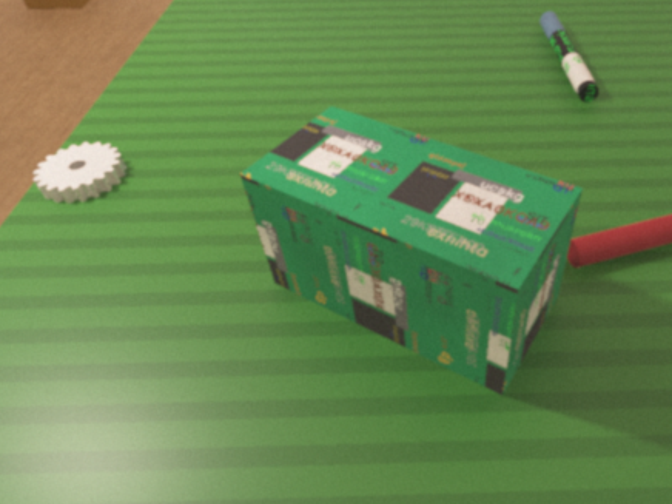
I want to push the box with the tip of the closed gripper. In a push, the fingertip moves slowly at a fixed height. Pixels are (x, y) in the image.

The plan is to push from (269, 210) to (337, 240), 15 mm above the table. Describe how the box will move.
It slides along with almost no turn.
